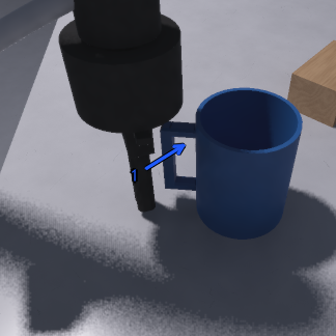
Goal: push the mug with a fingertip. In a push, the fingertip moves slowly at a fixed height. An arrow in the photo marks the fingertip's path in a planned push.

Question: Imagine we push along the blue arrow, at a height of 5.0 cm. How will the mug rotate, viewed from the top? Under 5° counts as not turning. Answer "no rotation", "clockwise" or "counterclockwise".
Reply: clockwise
